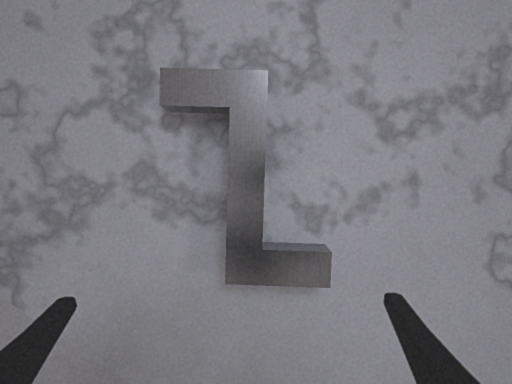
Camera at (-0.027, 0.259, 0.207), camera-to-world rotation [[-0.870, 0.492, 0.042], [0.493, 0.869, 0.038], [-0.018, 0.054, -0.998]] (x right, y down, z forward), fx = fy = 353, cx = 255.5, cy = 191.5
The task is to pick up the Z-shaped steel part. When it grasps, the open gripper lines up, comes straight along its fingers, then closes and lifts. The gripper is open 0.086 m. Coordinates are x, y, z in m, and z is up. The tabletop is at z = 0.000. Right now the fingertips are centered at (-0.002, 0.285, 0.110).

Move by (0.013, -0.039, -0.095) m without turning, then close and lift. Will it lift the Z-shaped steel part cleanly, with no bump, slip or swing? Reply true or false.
true

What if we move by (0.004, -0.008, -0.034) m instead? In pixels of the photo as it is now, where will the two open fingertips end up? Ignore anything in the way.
(103, 256) and (332, 253)

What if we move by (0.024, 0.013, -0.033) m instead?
(86, 331) and (314, 328)

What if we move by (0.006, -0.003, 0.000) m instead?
(52, 303) and (359, 299)

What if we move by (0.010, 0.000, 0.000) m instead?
(45, 317) and (350, 314)
